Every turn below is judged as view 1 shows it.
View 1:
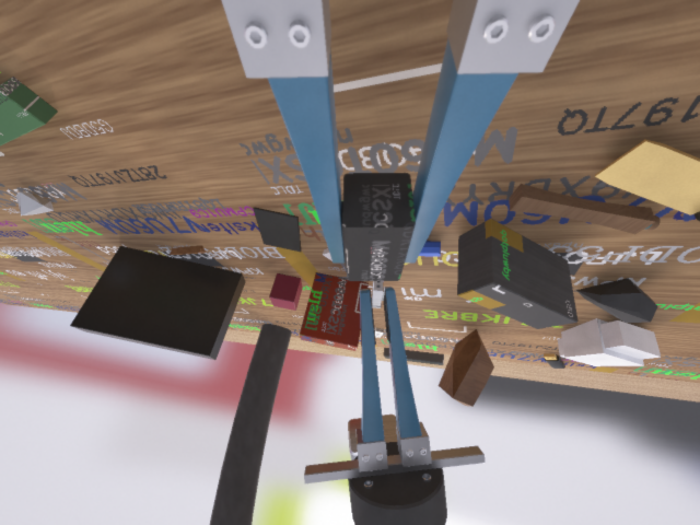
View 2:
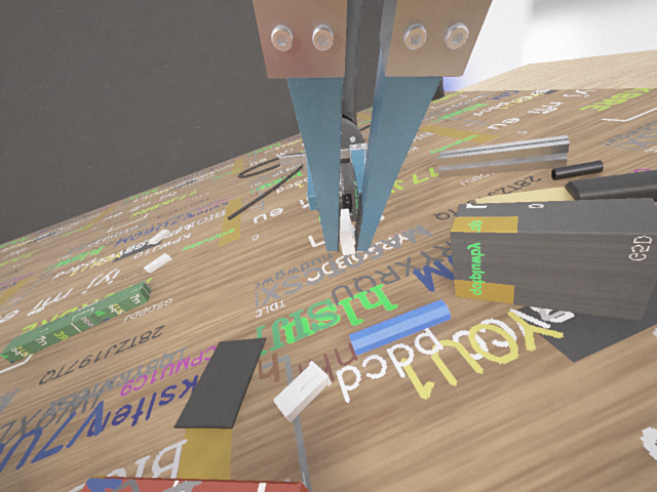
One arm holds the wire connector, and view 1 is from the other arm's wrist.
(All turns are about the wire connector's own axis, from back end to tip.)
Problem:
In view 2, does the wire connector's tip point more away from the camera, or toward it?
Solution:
Away

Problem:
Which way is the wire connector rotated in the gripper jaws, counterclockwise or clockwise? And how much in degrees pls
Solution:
Clockwise, 11°
